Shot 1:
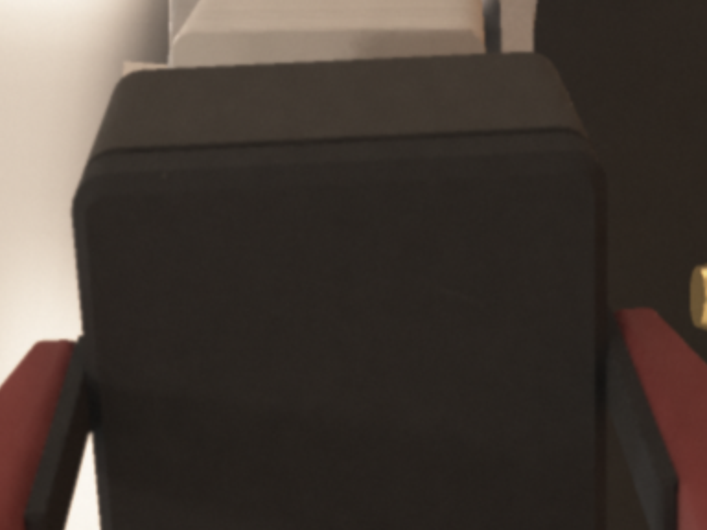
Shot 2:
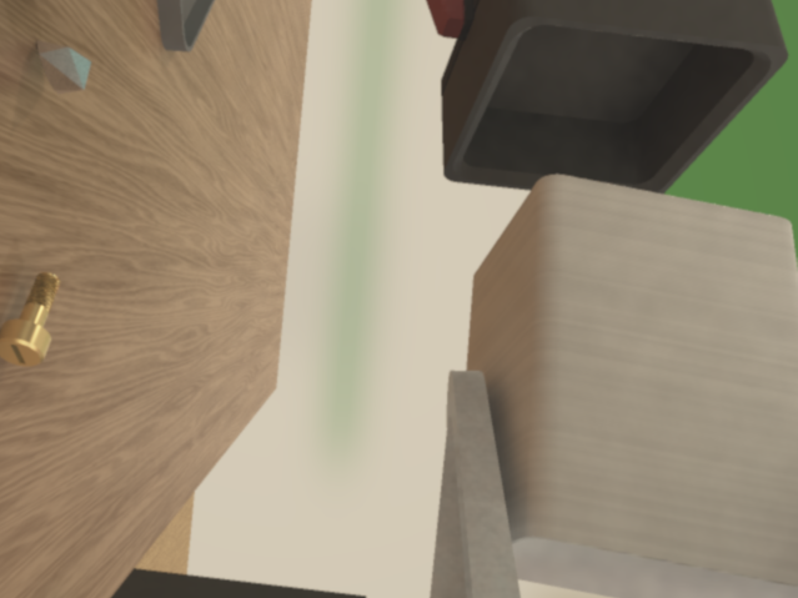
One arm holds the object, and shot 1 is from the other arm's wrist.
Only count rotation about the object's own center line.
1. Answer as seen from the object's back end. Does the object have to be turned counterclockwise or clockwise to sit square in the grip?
Counterclockwise
